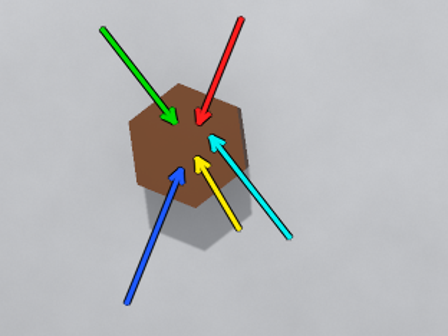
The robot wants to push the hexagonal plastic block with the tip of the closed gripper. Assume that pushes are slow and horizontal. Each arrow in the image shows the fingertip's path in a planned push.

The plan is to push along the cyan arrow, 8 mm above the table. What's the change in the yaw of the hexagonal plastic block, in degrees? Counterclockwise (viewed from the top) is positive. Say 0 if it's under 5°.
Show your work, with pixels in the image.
The push goes from (289, 237) to (211, 137).
In the image, it goes mostly up.
The center of mass is at (191, 145).
The push's line passes right of the center of mass.
Pushing up, right of the center of mass, turns it counterclockwise.
Answer: 36
